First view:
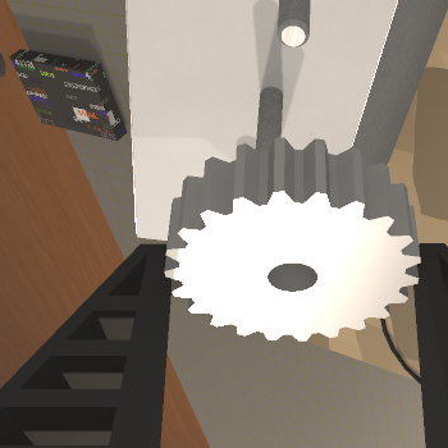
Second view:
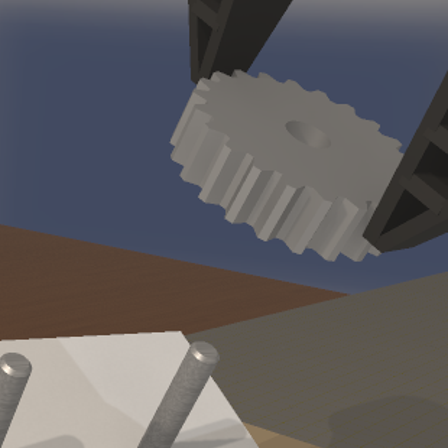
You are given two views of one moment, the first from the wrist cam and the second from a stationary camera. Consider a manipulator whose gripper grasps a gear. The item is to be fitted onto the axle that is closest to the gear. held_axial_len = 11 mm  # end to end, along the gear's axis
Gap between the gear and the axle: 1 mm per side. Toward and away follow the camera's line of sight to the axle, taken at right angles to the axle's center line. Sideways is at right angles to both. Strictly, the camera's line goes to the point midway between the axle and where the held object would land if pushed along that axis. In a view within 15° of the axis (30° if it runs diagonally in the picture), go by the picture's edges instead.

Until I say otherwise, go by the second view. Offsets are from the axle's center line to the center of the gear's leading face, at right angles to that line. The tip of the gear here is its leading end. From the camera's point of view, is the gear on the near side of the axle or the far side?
The near side.

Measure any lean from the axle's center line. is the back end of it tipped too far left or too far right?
right

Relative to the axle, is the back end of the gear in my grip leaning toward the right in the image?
Yes

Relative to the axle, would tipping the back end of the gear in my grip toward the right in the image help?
No

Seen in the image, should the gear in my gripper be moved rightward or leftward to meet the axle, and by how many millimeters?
Rightward, 2.6 mm
